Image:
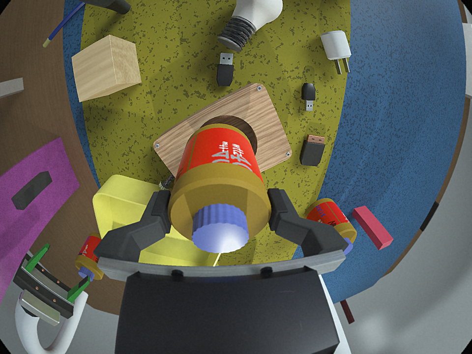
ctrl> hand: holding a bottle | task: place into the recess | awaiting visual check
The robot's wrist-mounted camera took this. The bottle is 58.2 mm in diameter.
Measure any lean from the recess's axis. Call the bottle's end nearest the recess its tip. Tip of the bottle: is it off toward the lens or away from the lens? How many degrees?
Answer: Toward the lens, 8°
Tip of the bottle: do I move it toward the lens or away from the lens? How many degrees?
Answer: Away from the lens, 8°
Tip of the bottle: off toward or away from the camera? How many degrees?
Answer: Toward, 8°
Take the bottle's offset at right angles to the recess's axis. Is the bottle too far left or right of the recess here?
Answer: left
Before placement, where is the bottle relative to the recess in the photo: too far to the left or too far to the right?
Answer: It's too far to the left.
